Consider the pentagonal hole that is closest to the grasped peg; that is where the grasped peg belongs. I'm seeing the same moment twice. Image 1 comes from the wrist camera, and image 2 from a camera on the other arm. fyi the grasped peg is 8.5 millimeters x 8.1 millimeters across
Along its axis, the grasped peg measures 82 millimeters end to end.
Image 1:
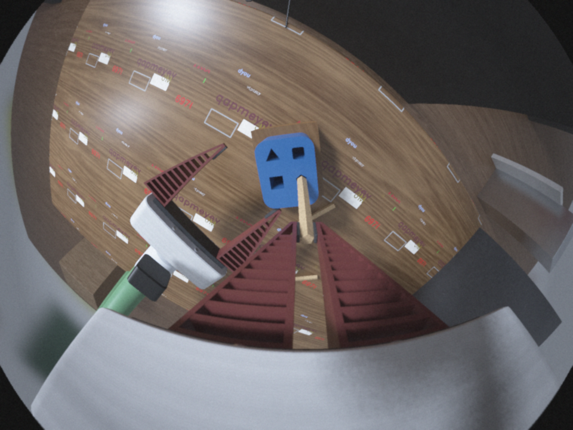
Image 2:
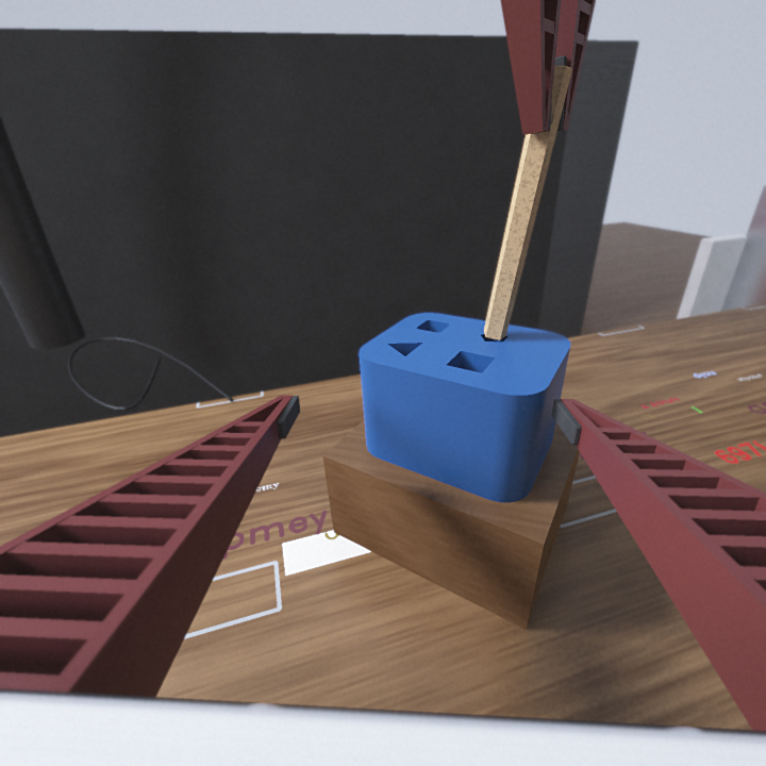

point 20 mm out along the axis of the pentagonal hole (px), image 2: (498, 285)
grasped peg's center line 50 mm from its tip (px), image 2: (527, 192)
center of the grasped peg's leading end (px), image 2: (494, 335)
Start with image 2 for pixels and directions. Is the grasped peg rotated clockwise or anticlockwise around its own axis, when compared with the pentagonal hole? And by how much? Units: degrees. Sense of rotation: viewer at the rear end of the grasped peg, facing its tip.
clockwise, 7 deg
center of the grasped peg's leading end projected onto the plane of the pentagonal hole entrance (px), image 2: (494, 337)
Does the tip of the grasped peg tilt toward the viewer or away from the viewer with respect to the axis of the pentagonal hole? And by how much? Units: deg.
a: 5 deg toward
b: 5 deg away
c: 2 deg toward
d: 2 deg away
d
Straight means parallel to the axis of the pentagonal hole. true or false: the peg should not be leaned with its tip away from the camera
true
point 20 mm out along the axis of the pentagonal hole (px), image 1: (302, 187)
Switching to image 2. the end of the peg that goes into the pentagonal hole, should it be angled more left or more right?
right
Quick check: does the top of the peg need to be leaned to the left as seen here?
Yes.
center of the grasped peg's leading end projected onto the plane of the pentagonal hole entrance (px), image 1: (301, 179)
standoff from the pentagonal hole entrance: 1 mm
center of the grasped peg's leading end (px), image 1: (301, 180)
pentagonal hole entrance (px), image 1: (301, 179)
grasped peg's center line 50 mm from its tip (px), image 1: (304, 209)
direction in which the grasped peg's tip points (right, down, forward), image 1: [0.02, -0.57, 0.82]
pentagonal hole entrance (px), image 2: (494, 337)
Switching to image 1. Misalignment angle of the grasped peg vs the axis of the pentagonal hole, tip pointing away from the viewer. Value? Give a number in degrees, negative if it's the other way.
-7
